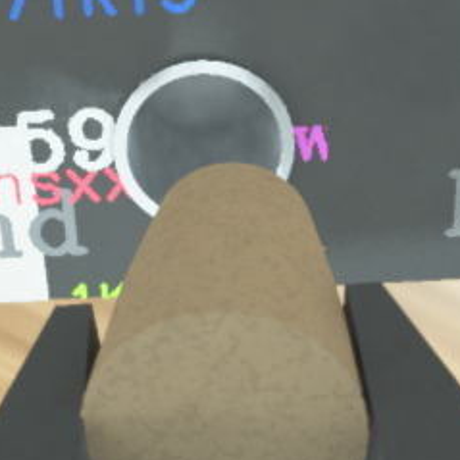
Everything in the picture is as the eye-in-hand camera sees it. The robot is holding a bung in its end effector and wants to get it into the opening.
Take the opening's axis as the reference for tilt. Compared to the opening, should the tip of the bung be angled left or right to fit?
Left.
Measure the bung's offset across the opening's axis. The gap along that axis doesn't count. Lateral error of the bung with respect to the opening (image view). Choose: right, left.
Right
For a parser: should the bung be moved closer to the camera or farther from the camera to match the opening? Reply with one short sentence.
It should be moved farther from the camera.
